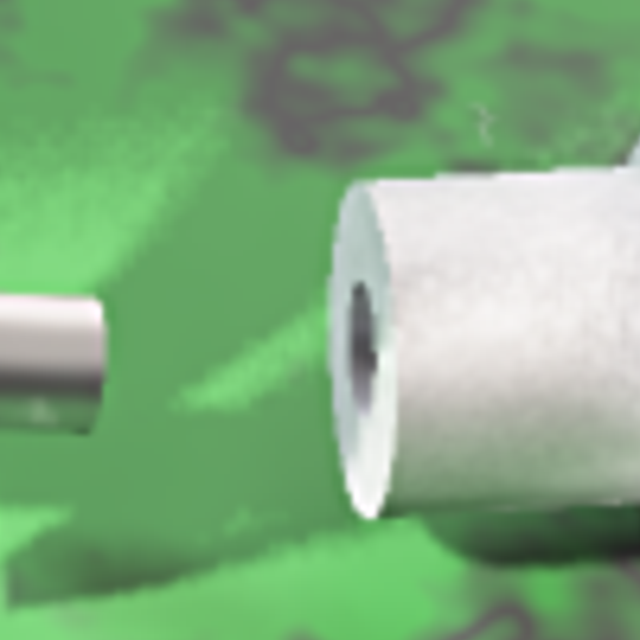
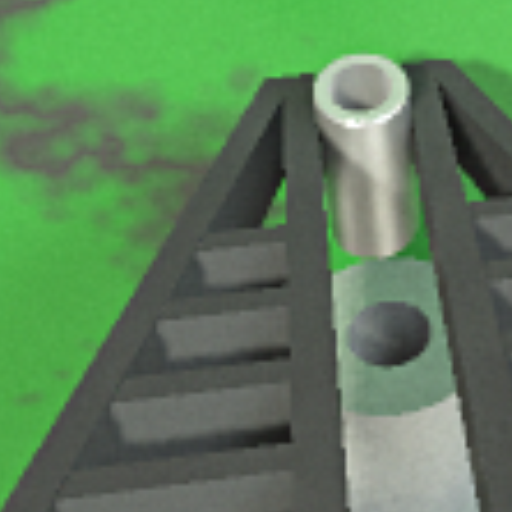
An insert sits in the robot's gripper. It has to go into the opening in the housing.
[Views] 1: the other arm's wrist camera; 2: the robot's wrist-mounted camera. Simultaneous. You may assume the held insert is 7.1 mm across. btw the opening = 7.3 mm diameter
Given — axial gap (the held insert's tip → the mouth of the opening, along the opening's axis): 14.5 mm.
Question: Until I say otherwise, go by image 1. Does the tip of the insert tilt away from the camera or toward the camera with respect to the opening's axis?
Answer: away

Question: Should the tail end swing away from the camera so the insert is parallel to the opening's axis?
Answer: yes

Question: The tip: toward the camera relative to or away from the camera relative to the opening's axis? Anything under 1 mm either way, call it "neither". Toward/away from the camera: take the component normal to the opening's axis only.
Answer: neither
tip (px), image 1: (89, 365)
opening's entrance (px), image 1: (361, 351)
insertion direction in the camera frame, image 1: [0.99, -0.07, 0.07]
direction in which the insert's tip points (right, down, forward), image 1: [0.98, 0.00, 0.19]
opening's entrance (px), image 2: (389, 333)
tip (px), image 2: (374, 222)
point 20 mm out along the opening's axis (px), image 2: (373, 169)
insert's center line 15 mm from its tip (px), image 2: (362, 105)
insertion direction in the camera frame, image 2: [0.03, 0.78, 0.62]
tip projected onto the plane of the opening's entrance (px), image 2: (386, 338)
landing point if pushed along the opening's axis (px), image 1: (364, 349)
